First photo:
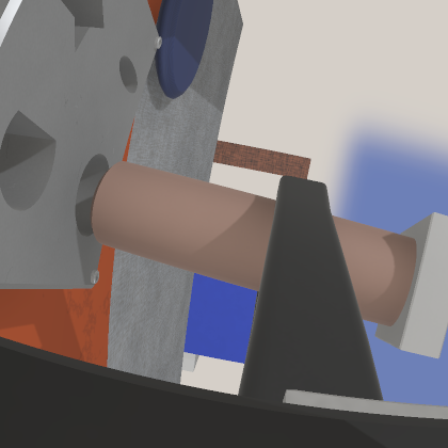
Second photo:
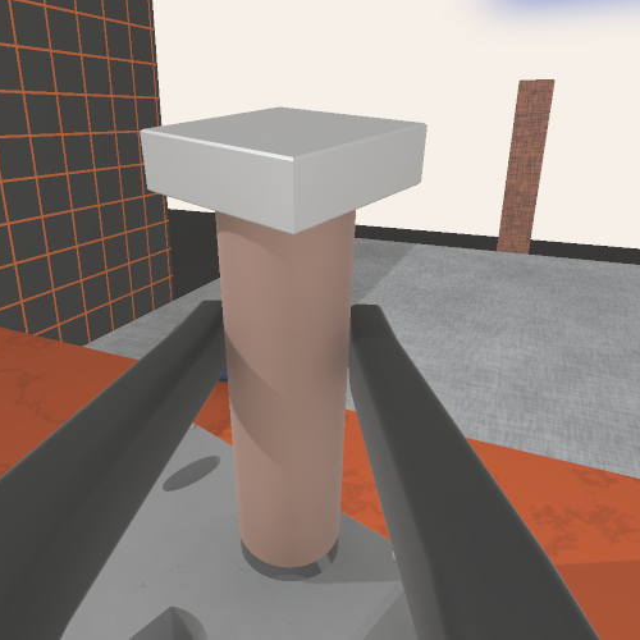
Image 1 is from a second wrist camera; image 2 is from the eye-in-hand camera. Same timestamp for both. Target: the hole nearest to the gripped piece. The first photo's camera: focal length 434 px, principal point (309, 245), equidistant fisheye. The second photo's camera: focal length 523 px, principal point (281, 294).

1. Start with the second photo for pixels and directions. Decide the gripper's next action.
Tilt the gripped piece's rear end 8 deg away from the camera, pivoting on its tip. Move the gripped piece 2.3 mm away from the camera. Then slide it straight in.
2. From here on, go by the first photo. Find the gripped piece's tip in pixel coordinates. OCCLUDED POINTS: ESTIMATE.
(110, 201)
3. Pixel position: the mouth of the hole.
(93, 195)
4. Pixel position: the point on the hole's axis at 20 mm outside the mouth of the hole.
(143, 204)
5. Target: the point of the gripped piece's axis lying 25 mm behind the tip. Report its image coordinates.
(171, 219)
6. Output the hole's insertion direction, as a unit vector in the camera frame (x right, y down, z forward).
[-0.98, -0.19, -0.12]
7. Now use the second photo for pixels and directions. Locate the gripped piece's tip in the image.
(289, 525)
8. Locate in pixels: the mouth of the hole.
(289, 540)
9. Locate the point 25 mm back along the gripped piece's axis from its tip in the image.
(288, 465)
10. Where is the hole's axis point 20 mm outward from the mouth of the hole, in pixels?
(289, 488)
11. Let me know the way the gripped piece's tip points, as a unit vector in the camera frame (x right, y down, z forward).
[0.01, 0.89, 0.46]
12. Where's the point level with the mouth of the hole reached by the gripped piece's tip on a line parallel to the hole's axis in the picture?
(289, 545)
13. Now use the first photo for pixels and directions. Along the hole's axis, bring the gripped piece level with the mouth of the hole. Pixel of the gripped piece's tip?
(91, 198)
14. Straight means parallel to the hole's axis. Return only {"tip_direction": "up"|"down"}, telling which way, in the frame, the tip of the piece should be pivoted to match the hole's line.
{"tip_direction": "down"}
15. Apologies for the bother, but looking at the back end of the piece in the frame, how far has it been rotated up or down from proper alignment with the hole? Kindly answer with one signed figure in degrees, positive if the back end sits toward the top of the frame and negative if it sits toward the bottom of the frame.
-4°
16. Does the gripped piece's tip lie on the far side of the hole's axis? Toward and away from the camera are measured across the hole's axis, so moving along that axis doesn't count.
no
